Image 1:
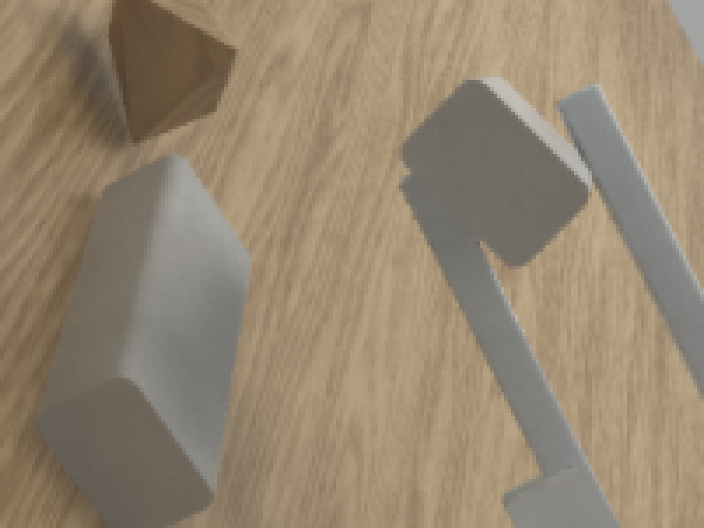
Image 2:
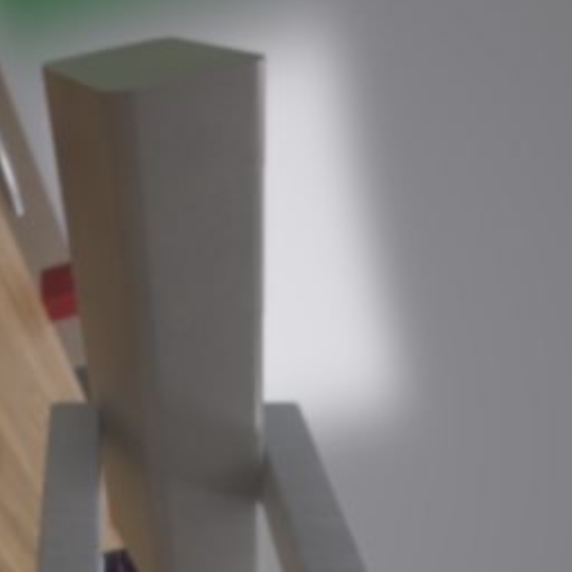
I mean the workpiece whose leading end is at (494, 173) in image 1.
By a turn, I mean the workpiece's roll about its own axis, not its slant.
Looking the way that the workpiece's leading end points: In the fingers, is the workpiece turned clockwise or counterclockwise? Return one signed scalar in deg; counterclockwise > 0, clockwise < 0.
-19
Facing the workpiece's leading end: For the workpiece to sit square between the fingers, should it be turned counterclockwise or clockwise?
Clockwise
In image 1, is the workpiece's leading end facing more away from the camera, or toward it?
Toward
